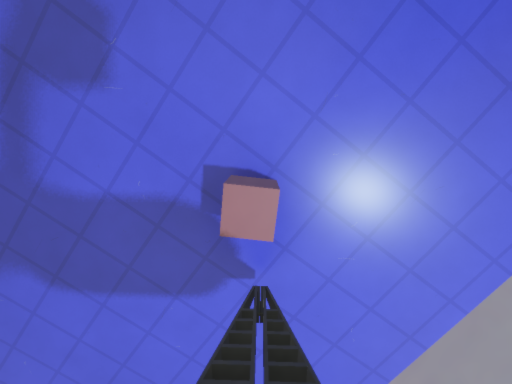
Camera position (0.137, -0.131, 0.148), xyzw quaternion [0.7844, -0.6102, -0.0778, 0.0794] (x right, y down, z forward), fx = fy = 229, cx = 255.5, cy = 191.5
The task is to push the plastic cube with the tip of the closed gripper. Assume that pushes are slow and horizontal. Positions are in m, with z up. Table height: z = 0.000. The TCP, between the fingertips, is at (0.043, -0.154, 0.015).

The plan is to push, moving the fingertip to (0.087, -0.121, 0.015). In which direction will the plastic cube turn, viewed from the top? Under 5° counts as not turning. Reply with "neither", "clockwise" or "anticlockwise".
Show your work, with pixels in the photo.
The push goes from (260, 290) to (226, 218).
In the photo, it goes mostly up.
The center of mass is at (250, 205).
The push's line passes left of the center of mass.
Pushing up, left of the center of mass, turns it clockwise.
Answer: clockwise

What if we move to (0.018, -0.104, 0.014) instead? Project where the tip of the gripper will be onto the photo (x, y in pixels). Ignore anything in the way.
(181, 303)
